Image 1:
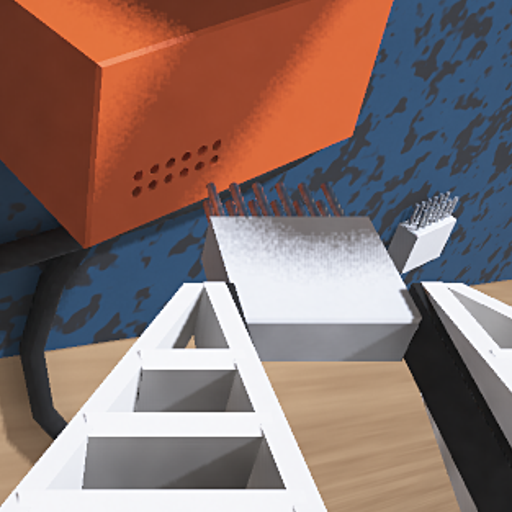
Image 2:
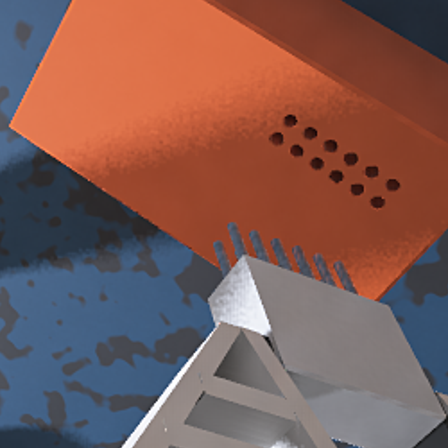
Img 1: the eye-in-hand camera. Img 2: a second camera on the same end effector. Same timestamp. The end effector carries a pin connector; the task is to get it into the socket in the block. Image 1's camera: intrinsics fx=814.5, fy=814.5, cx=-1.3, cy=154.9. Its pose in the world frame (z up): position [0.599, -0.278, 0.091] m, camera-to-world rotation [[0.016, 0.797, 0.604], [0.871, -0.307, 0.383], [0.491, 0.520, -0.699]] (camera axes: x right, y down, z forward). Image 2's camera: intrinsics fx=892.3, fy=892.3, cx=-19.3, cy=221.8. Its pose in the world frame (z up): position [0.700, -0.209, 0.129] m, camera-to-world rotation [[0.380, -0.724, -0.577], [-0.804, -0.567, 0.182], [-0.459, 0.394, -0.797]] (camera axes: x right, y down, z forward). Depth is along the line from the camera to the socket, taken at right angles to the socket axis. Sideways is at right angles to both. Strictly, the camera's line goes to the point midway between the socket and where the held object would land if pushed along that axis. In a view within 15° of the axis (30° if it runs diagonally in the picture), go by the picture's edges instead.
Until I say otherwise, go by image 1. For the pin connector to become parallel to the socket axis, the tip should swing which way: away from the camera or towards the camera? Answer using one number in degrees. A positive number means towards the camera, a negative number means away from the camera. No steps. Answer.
21
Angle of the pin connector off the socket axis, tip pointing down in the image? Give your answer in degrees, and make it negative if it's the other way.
-21
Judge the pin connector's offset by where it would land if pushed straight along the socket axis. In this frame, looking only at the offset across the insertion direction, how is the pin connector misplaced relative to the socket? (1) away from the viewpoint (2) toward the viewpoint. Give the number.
2
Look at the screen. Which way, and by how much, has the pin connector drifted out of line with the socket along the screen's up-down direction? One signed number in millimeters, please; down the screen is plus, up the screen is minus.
-4.0 mm
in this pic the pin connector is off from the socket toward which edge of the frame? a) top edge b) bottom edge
a
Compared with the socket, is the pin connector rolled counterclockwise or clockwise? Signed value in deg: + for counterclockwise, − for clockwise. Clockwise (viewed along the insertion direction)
-1
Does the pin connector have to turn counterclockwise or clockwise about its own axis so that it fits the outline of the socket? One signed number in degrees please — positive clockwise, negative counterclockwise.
-1
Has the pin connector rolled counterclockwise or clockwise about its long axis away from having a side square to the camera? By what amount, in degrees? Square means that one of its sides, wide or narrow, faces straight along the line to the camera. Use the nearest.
27 degrees clockwise
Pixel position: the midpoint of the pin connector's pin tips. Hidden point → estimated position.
x=265, y=194
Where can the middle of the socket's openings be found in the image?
x=177, y=168
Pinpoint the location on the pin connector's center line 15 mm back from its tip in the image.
x=305, y=295
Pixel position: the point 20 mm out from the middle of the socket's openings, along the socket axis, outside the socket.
x=293, y=263
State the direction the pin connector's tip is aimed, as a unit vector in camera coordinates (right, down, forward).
[0.00, -0.61, 0.79]
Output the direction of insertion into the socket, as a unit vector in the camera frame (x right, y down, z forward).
[-0.49, -0.52, 0.70]
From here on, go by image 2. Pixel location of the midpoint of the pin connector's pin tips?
x=278, y=254
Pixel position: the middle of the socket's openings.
x=333, y=161
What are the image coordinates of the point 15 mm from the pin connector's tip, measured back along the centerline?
x=323, y=364
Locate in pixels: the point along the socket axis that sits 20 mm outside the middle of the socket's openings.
x=302, y=235
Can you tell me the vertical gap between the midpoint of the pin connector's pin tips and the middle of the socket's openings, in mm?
14.2
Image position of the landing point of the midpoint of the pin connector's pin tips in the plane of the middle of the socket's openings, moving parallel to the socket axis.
x=302, y=201
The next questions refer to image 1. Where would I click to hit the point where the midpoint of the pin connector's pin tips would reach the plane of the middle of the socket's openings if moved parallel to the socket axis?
x=182, y=131
